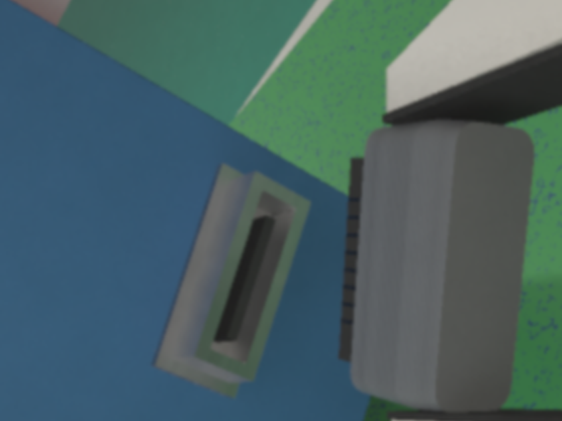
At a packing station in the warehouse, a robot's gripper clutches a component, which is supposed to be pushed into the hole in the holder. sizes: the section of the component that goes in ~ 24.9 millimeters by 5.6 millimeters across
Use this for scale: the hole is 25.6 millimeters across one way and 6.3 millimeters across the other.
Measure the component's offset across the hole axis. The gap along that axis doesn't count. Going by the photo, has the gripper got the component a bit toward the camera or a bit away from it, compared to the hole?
A bit away from the camera, 0.6 mm.

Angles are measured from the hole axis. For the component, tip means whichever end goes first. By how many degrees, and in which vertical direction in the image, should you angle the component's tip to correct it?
7.9° down

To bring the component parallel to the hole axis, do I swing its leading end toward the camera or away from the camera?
Toward

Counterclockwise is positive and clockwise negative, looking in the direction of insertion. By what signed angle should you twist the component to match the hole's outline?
-21.8°

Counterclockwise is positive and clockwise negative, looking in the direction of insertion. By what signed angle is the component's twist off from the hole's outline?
+21.8°
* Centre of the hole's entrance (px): (254, 277)
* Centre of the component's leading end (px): (362, 261)
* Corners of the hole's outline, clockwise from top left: (262, 189), (296, 208), (245, 364), (210, 348)
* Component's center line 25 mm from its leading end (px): (481, 272)
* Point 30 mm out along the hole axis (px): (367, 254)
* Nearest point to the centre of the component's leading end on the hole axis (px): (357, 256)
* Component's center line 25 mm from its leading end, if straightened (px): (495, 236)
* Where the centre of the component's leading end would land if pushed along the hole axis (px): (258, 281)
